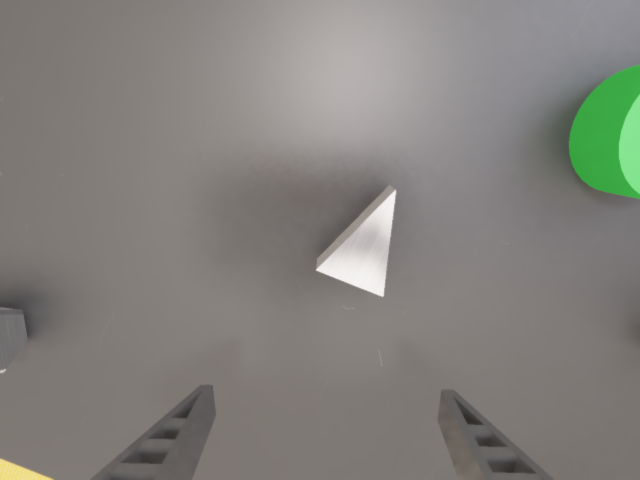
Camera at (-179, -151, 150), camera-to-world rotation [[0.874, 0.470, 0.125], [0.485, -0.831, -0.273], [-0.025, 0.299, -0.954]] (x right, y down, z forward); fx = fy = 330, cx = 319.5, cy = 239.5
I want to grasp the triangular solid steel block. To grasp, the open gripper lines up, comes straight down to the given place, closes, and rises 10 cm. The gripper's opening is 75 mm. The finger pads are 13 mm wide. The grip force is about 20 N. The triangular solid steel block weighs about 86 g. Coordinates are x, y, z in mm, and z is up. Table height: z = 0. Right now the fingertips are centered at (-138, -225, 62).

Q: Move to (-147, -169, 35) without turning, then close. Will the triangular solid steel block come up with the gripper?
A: No
